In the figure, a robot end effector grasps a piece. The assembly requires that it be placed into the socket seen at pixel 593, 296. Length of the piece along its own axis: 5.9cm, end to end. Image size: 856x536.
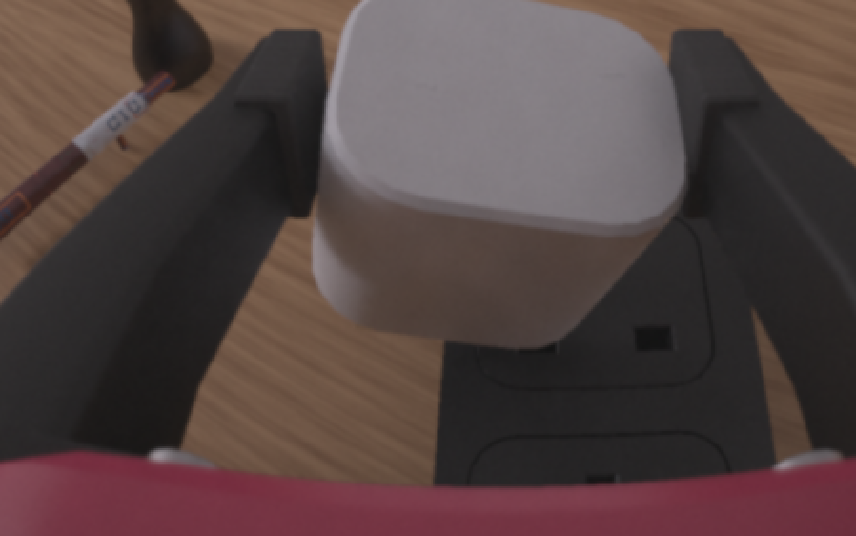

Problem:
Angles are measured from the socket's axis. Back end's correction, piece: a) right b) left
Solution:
b
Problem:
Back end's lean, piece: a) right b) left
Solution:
a
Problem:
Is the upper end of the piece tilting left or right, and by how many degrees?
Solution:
Right, 16 degrees
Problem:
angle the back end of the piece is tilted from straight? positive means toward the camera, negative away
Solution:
+6°
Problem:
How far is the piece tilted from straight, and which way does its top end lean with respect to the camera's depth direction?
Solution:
6 degrees, top end toward the camera
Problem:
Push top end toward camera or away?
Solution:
away
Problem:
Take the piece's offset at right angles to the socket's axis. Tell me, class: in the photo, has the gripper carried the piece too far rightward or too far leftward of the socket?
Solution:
It has carried it too far leftward.
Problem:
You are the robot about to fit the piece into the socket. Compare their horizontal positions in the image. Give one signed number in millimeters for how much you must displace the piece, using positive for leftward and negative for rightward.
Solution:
-29.9 mm
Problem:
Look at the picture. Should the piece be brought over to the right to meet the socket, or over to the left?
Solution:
right
